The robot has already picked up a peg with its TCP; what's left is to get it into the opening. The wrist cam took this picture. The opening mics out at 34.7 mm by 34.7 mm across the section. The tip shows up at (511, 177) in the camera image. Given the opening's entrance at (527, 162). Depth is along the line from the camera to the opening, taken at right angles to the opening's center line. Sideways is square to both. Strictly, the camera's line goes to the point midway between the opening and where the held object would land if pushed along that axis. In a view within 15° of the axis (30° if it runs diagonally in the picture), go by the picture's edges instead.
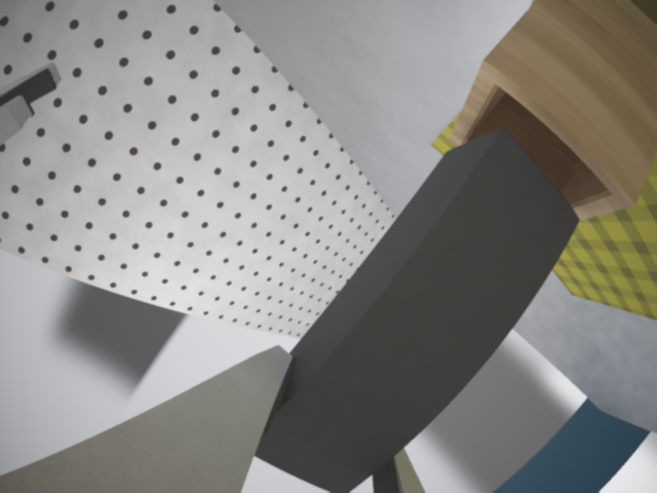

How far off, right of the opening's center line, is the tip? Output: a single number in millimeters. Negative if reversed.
-1.2
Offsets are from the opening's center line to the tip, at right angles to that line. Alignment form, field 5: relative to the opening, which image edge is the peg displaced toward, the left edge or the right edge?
Left edge
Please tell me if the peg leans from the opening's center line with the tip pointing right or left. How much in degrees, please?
left, 3°
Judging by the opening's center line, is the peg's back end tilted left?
no
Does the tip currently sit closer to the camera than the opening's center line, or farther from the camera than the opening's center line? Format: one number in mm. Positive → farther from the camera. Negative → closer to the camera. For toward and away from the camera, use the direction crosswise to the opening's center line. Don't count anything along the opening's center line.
6.7
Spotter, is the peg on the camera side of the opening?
No
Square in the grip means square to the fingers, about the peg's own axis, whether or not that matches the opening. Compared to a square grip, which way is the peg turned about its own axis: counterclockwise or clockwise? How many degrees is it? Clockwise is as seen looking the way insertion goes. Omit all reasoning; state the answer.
clockwise, 6°
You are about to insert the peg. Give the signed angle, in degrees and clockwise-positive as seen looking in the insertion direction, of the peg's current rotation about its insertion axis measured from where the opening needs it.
+16°
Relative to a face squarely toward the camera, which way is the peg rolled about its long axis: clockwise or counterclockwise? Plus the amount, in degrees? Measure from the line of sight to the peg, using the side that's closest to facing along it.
clockwise, 26°
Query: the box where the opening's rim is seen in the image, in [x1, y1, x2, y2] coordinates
[464, 88, 607, 215]
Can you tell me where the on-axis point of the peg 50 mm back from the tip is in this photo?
(407, 321)
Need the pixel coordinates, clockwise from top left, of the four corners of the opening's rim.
(497, 88), (607, 192), (543, 215), (464, 144)
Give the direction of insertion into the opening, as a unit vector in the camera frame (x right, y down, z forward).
[0.65, -0.75, -0.07]
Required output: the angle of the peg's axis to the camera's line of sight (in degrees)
64°
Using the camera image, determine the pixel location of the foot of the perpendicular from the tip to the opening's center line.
(521, 171)
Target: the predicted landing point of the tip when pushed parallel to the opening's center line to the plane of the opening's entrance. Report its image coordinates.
(517, 169)
